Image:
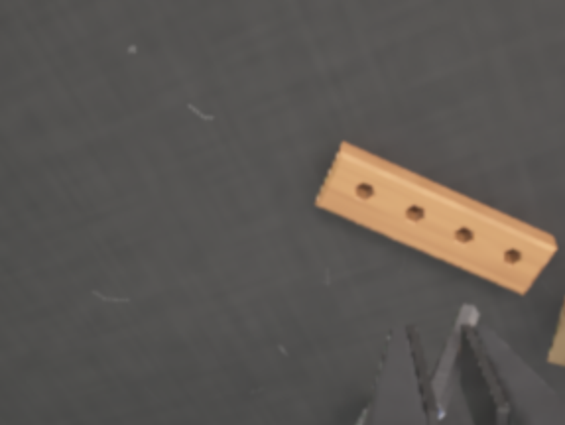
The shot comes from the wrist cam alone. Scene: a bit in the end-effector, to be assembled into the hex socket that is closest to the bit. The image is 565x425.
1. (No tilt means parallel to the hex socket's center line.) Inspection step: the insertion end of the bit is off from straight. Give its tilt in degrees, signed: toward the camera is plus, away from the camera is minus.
-7°
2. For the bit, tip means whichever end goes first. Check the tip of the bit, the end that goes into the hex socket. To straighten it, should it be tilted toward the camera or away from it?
Toward the camera
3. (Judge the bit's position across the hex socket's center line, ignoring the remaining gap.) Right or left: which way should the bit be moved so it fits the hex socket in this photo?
right
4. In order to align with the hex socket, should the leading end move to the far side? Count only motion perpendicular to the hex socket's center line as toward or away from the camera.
No
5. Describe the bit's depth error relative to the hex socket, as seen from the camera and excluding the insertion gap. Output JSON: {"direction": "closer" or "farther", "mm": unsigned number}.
{"direction": "farther", "mm": 2.3}
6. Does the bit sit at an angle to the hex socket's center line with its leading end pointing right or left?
Right
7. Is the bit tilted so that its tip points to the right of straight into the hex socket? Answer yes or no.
yes
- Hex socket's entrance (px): (463, 236)
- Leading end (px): (468, 312)
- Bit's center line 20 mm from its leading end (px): (454, 350)
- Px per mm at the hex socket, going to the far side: 2.6
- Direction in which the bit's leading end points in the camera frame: [0.33, -0.38, 0.86]
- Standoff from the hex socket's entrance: 39.5 mm
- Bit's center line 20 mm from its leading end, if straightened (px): (473, 358)
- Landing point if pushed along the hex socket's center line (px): (461, 242)
